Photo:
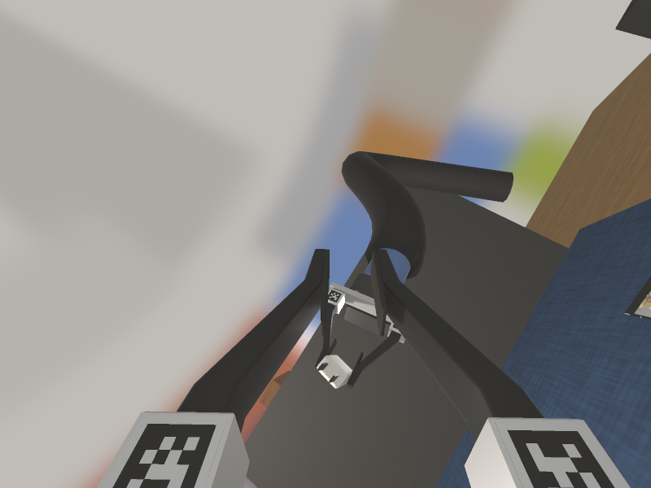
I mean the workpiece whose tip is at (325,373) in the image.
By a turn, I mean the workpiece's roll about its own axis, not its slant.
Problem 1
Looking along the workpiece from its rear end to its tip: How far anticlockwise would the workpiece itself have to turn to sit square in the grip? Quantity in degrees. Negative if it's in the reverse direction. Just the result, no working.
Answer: -18
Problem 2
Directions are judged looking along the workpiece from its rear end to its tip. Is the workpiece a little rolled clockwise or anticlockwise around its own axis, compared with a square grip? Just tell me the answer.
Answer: anticlockwise
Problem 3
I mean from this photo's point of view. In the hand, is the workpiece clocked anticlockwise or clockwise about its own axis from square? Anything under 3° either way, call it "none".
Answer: clockwise
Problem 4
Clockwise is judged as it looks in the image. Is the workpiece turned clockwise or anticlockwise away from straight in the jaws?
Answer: clockwise
